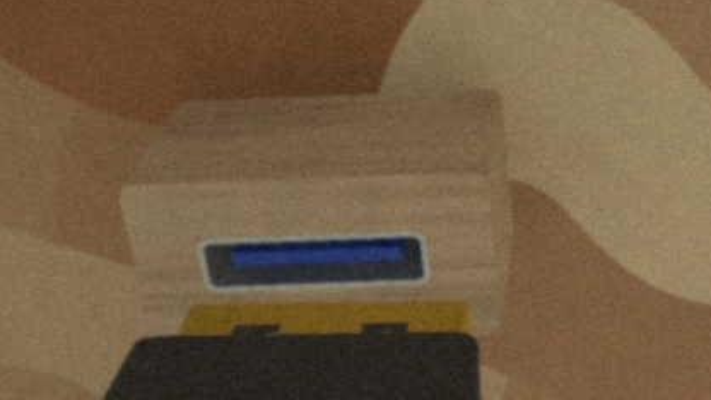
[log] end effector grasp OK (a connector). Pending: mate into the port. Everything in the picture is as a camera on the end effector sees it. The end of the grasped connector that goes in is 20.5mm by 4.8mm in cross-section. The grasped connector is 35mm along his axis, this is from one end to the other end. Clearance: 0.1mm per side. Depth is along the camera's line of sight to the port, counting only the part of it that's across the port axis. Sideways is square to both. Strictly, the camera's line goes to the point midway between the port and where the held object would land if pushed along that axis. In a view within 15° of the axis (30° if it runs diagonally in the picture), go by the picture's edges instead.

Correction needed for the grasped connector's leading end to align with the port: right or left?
left
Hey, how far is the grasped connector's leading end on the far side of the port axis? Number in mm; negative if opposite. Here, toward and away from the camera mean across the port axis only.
-12.9
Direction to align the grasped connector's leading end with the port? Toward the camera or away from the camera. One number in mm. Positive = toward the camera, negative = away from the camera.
-12.9
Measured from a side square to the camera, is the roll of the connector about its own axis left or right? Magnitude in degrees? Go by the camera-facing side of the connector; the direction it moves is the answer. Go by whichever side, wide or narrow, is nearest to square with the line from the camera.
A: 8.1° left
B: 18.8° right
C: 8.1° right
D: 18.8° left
D
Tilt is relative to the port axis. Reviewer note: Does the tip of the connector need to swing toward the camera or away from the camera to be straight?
The tip needs to swing 4.6° toward the camera.
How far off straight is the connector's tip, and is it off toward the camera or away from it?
4.6°, away from the camera
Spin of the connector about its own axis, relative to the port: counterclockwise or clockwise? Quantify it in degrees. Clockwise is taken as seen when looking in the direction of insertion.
clockwise, 2.8°
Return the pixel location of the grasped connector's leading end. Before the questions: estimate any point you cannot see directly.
(332, 328)
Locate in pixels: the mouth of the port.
(314, 261)
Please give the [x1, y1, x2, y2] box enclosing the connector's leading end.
[189, 298, 472, 357]
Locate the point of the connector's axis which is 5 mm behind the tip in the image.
(317, 373)
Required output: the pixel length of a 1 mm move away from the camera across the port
8.5
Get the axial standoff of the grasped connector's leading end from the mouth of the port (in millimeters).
21.5 mm
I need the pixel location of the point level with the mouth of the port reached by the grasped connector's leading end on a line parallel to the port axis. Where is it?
(385, 163)
